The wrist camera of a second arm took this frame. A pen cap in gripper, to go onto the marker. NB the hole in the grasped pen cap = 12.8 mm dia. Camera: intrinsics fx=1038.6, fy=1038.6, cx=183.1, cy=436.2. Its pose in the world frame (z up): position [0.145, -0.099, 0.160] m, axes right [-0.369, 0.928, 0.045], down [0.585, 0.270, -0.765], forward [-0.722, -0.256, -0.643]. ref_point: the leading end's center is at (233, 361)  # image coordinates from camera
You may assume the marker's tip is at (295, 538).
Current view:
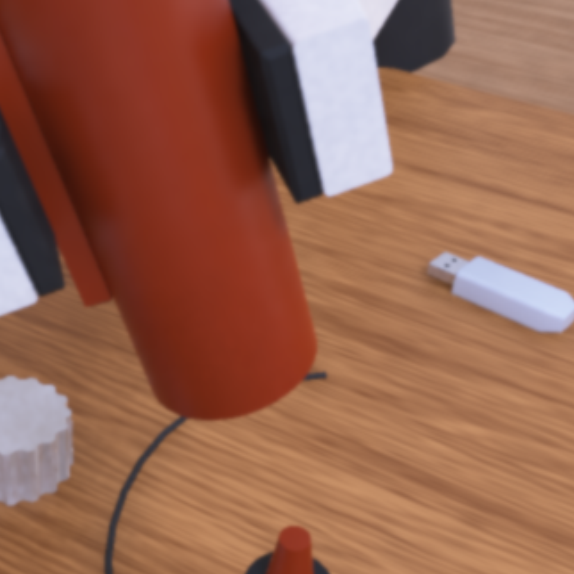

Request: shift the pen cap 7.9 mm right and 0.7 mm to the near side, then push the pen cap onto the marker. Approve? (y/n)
No. Swing the pen cap's back end 17 degrees right, pivoting on its leading end. Then make that move, and slide it straight on.
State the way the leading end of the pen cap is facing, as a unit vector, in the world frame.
[-0.18, 0.28, -0.94]
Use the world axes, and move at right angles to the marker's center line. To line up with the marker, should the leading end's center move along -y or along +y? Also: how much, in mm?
7.8 mm +y
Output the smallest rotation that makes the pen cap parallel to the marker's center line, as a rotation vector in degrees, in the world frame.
[-16, -5, 2]
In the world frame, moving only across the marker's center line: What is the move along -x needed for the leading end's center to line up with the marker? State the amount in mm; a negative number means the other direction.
1.3
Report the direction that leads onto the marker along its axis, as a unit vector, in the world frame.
[-0.10, 0.00, -0.99]
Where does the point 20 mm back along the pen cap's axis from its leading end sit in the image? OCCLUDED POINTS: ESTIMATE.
(171, 180)
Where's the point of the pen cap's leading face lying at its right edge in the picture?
(318, 349)
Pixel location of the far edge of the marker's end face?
(295, 525)
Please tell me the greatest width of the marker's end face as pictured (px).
32
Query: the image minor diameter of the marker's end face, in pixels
25
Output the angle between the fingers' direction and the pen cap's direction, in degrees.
89
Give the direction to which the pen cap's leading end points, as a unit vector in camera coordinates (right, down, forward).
[0.28, 0.69, 0.66]
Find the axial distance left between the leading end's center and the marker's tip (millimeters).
24.3
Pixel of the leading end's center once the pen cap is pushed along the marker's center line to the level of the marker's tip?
(224, 525)
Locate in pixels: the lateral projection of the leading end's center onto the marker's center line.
(316, 373)
